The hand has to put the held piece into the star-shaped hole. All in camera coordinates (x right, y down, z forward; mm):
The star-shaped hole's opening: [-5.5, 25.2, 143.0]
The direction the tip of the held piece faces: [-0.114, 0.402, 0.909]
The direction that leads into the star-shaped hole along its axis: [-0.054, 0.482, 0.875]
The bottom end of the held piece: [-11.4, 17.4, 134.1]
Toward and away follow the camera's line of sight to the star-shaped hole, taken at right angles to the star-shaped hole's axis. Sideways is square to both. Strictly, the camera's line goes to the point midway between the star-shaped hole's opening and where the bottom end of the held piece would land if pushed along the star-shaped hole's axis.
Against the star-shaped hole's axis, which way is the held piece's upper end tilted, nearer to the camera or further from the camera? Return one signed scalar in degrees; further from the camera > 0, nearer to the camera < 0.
-5

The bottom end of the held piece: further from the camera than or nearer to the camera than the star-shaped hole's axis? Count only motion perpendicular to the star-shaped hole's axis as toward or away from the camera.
Further

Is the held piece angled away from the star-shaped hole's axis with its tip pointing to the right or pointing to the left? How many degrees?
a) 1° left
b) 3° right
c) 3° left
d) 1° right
c

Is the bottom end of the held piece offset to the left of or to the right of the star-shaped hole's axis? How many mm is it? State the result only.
6.4 mm left
